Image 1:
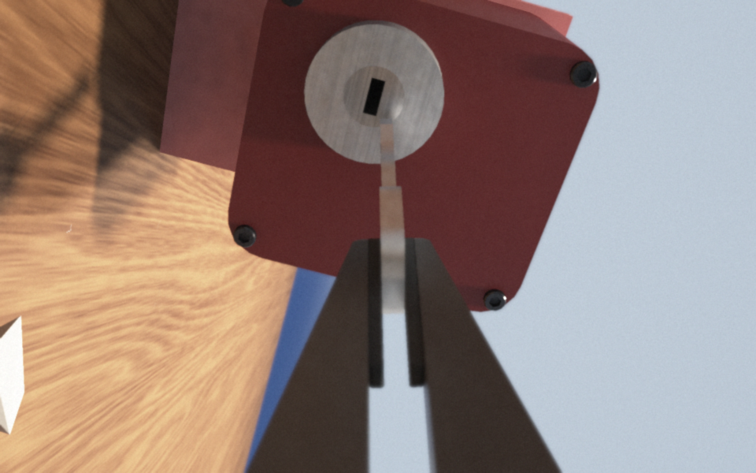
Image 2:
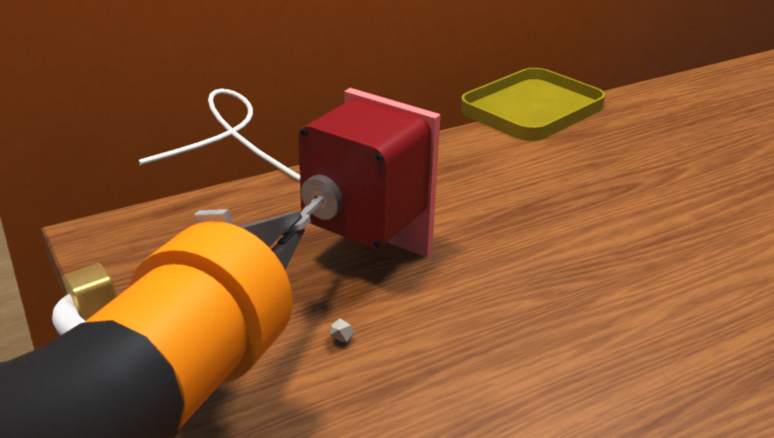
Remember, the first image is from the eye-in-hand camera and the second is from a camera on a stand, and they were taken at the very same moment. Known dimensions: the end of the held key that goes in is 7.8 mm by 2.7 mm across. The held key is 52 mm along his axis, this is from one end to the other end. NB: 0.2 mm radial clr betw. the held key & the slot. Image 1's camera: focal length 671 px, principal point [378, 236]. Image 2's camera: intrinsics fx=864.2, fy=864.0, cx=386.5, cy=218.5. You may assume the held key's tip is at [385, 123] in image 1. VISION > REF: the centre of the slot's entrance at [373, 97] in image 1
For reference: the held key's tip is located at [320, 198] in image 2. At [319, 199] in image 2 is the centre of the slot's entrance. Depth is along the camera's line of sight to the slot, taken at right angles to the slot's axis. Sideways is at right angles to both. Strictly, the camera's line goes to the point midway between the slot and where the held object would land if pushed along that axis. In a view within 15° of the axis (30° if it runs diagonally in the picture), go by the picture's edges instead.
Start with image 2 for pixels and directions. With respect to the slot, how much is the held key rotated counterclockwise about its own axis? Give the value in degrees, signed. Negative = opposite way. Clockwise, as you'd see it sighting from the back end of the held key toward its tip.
15.5
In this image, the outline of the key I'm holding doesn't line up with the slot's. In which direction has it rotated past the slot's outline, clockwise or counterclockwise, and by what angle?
Counterclockwise, 15.5°.
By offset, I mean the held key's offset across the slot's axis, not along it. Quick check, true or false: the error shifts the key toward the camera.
True
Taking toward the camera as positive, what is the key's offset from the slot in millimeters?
5.7 mm
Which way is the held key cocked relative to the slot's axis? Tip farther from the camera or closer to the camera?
Farther
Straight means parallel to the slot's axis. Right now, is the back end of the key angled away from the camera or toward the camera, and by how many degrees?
Toward the camera, 14.5 degrees
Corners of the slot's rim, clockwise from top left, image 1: [371, 77], [385, 81], [376, 116], [362, 112]
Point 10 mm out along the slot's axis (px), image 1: [371, 108]
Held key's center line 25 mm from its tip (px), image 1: [388, 189]
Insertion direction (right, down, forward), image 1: [0.05, -0.42, 0.90]
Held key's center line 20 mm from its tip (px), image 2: [308, 209]
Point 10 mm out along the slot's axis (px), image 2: [310, 205]
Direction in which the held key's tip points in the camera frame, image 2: [0.33, -0.39, 0.86]
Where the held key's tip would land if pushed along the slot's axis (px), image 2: [323, 196]
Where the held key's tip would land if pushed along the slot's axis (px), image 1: [386, 118]
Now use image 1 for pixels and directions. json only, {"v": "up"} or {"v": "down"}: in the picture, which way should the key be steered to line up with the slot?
{"v": "up"}
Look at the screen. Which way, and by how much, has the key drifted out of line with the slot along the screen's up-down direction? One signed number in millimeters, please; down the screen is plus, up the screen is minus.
+4.9 mm
